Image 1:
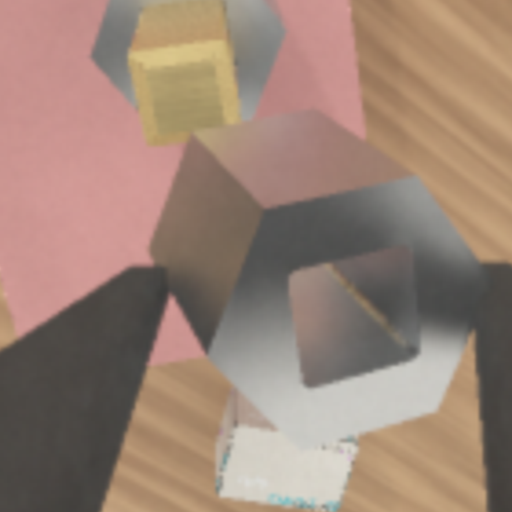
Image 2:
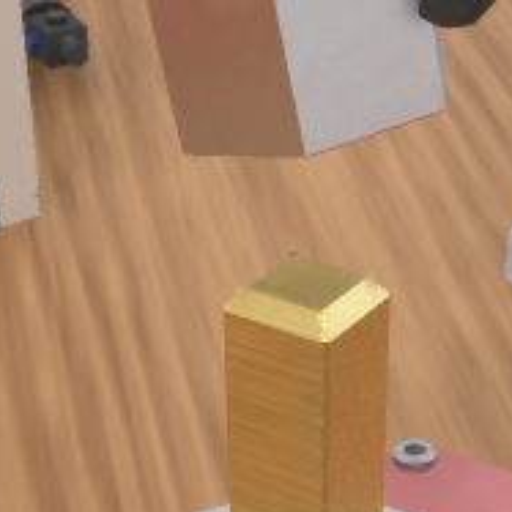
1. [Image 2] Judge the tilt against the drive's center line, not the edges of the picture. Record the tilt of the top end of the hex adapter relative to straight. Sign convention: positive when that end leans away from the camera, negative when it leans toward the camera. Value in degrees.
7°
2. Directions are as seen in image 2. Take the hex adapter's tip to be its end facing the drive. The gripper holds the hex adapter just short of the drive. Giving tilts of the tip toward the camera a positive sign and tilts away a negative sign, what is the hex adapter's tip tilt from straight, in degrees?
+7°
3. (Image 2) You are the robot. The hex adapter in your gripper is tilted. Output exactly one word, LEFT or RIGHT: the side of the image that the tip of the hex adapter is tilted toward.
RIGHT
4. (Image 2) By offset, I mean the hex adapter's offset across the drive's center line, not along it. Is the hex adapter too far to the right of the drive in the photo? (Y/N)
Y
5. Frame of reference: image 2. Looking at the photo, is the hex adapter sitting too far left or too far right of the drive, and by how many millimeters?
Too far right, 1.2 mm
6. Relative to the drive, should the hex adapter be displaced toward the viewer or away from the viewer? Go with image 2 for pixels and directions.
Toward the viewer
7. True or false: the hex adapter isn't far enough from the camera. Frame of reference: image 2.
False
